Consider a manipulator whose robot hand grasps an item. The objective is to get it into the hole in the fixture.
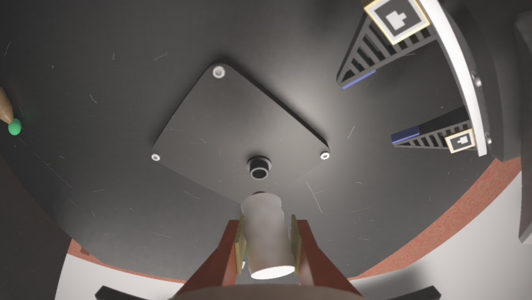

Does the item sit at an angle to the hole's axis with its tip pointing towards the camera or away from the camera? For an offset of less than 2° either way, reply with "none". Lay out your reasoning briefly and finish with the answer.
If it were straight, the item would be seen about 55° from end-on
It's seen about 55° from end-on
Its back end leans 55 - 55 = 0°
Answer: none
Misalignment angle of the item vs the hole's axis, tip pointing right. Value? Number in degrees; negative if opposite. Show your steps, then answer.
Tip at (259, 195)
30 mm back along its center line: (268, 248)
If it were straight, that would be at (261, 248)
The difference has a component of 7.4 px right
At about 2.21 px/mm, that's 7.4 / 2.21 = 3.3 mm
Its back end leans asin(3.3 / 30) = 6° that way, so its tip points left
Answer: -6
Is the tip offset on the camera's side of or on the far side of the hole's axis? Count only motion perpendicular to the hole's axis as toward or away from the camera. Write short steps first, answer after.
Tip at (259, 195), hole at (259, 174)
Gap along the axis ≈ 26.3 mm
Pushed straight in, it lands at (258, 160)
Its miss has a component of 13.7 px towards the camera
Scale that way ≈ 1.07 px/mm
Offset = 13.7 / 1.07 = 12.8 mm
Answer: Camera's side
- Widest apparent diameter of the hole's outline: 15 px
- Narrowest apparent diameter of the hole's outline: 9 px
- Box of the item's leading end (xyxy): [251, 191, 267, 200]
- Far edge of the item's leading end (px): (259, 200)
